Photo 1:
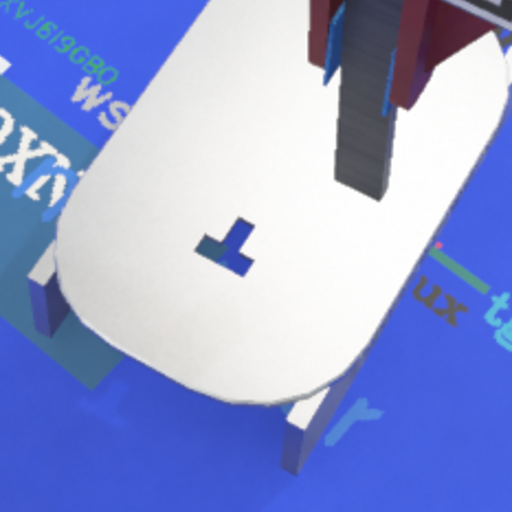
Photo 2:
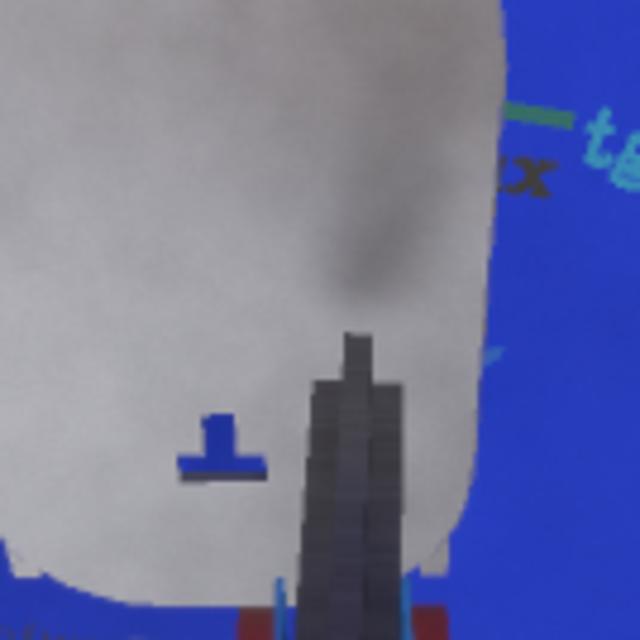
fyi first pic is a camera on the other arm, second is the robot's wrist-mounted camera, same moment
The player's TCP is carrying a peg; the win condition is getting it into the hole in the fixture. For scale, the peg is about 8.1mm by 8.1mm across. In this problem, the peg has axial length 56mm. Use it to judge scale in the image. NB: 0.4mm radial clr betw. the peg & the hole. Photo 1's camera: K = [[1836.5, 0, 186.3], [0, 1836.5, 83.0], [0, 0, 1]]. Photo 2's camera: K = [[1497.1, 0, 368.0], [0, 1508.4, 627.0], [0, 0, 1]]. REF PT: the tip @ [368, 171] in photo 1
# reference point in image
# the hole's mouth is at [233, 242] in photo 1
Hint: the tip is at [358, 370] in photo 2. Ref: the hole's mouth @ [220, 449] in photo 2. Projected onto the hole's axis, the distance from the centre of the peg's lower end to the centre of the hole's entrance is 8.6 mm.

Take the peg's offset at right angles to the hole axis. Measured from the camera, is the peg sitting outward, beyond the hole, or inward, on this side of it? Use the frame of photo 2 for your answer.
Inward
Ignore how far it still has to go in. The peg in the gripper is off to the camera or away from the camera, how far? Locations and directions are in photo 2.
To the camera, 18 mm.
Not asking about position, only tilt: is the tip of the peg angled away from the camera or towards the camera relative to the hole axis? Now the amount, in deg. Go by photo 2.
0°
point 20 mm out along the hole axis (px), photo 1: [237, 177]
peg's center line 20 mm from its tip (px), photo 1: [376, 99]
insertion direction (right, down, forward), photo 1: [-0.01, 0.54, 0.84]
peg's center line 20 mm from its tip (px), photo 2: [351, 534]
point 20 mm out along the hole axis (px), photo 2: [210, 598]
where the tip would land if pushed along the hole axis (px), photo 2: [357, 309]
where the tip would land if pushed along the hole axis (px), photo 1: [363, 199]
